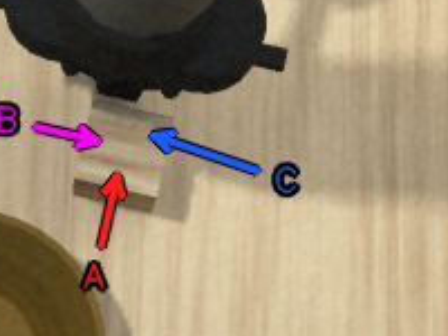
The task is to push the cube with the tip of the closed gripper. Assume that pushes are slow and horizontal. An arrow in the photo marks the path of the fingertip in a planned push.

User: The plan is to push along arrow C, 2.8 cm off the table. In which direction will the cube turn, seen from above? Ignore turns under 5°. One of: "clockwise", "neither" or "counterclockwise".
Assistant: counterclockwise
